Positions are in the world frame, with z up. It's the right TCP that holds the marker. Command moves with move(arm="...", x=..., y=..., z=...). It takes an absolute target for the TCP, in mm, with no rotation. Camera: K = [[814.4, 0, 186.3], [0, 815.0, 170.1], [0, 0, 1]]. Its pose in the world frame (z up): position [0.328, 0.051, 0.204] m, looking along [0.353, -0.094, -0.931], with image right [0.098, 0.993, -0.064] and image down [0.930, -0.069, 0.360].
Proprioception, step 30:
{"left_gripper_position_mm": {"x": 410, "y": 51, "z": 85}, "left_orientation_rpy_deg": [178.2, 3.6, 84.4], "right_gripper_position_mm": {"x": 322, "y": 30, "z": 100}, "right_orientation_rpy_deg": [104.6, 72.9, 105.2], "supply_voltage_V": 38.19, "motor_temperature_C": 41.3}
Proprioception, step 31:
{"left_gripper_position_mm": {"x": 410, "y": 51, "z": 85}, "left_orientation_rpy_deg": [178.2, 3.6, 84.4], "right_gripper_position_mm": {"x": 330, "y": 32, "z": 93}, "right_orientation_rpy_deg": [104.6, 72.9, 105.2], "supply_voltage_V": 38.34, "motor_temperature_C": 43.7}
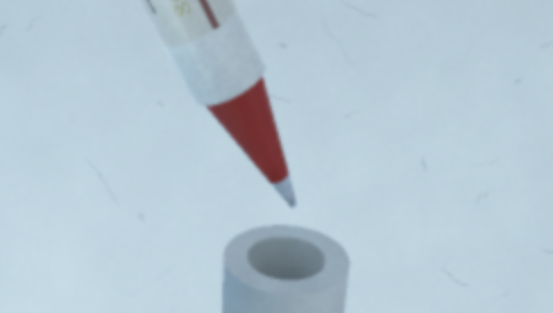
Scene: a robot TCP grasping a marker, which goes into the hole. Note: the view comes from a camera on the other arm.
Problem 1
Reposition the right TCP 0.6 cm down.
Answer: move(arm="right", x=330, y=32, z=87)
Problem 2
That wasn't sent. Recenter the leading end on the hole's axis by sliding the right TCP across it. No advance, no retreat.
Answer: move(arm="right", x=331, y=31, z=99)
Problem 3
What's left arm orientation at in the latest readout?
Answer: [178.2, 3.6, 84.4]
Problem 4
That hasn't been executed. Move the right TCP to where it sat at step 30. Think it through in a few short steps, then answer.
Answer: Now at {"x": 330, "y": 32, "z": 93}
Move by {"x": -8, "y": -2, "z": 7}
x: 330 - 8 = 322
y: 32 - 2 = 30
z: 93 + 7 = 100
Answer: move(arm="right", x=322, y=30, z=100)
